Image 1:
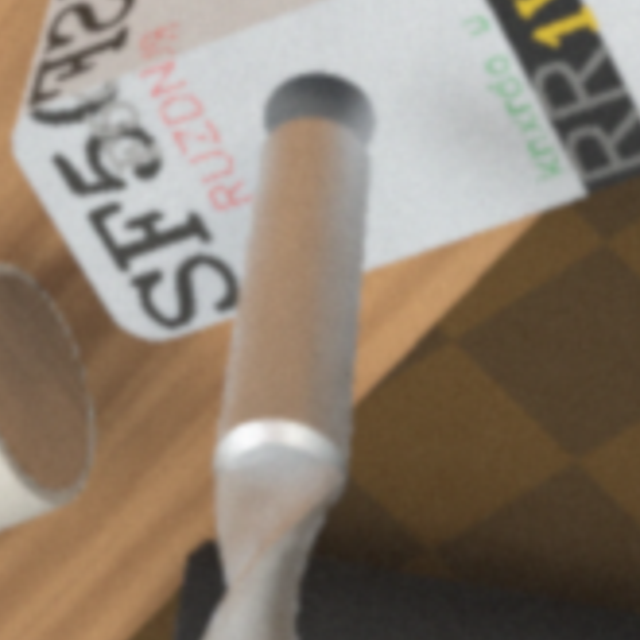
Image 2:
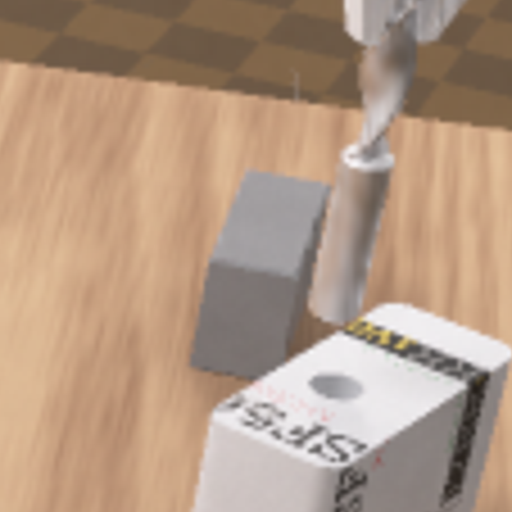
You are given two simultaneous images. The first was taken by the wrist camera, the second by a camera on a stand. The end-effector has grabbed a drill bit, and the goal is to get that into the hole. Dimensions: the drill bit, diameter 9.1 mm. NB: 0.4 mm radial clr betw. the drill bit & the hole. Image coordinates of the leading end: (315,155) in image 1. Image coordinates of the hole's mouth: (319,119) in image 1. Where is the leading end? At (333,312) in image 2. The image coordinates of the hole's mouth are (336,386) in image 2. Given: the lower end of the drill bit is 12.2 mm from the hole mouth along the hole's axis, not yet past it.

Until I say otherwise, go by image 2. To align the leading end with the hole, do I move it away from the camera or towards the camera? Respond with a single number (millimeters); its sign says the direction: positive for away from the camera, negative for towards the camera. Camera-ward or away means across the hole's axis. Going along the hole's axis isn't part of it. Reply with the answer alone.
-4.5
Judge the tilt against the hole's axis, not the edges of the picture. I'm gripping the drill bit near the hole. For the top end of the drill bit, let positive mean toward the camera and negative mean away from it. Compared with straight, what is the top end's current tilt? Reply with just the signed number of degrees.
4
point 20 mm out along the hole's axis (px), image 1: (308,277)
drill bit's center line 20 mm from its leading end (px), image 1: (294,342)
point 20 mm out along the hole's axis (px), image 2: (357,287)
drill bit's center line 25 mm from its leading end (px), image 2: (360,190)
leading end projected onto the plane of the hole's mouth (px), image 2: (320,371)
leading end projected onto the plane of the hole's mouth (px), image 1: (322,66)
